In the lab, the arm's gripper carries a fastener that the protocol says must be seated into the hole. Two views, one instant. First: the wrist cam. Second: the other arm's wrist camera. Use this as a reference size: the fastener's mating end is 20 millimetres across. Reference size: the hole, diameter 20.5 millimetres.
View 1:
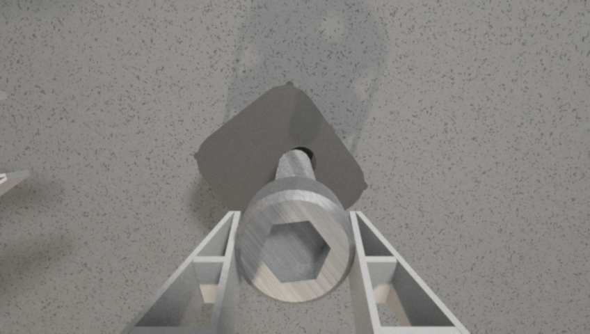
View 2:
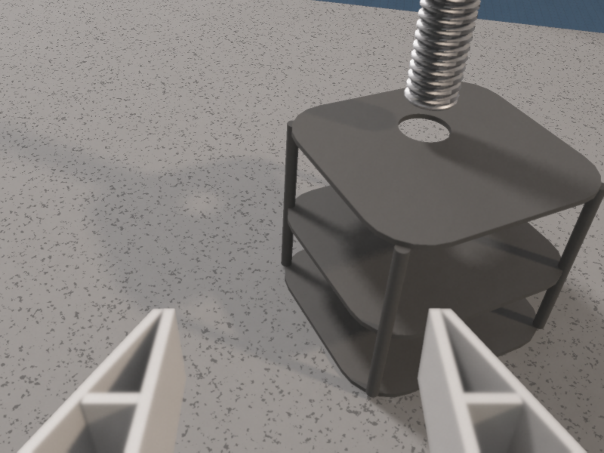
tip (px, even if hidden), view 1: [294, 165]
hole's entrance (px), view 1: [300, 162]
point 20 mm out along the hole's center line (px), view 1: [301, 167]
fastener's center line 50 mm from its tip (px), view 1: [294, 183]
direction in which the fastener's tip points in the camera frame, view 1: [0.00, -0.17, 0.98]
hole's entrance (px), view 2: [424, 127]
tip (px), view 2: [430, 98]
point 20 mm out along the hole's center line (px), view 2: [434, 80]
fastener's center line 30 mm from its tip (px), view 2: [446, 18]
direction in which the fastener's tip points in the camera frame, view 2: [-0.05, 0.76, 0.65]
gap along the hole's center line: 14.7 mm
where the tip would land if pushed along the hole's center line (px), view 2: [423, 132]
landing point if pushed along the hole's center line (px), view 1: [294, 161]
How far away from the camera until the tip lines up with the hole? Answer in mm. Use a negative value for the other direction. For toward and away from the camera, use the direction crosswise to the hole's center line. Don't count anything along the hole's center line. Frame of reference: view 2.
3.9
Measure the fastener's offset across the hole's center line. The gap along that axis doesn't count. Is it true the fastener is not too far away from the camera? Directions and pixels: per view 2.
Yes
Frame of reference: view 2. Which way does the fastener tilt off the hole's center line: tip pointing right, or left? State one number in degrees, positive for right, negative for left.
0
